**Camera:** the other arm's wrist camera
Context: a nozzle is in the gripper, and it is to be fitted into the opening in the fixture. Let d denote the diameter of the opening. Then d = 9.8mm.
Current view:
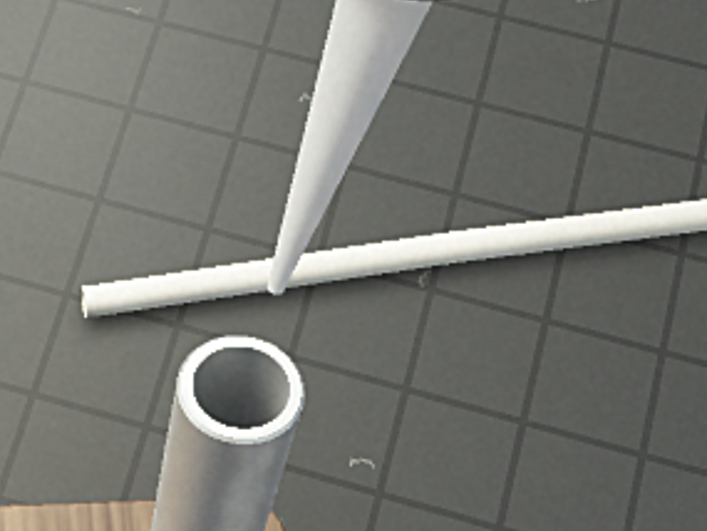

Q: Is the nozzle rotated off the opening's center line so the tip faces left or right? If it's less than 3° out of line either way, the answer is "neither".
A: left
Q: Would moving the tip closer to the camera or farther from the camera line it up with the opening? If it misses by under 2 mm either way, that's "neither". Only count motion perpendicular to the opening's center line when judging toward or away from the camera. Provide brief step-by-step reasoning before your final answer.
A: Tip at (275,288), opening at (241,386)
Gap along the axis ≈ 20.7 mm
Pushed straight in, it lands at (244,409)
Its miss has a component of 21.6 px closer to the camera
Scale that way ≈ 8.56 px/mm
Offset = 21.6 / 8.56 = 2.5 mm
So: farther
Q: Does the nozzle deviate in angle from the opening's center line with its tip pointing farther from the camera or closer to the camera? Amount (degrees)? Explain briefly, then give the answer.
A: Tip at (275,288)
20 mm back along its center line: (347,95)
If it were straight, that would be at (312,139)
The difference has a component of 59.0 px farther from the camera
At about 9.81 px/mm, that's 59.0 / 9.81 = 6.0 mm
Its rear end leans asin(6.0 / 20) = 17° that way, so its tip points closer to the camera
So: 17° closer
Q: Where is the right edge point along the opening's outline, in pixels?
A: (289,398)
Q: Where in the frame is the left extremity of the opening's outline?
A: (193,375)
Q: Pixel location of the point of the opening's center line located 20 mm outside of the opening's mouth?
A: (269,268)
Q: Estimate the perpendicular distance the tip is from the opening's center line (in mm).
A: 2.7
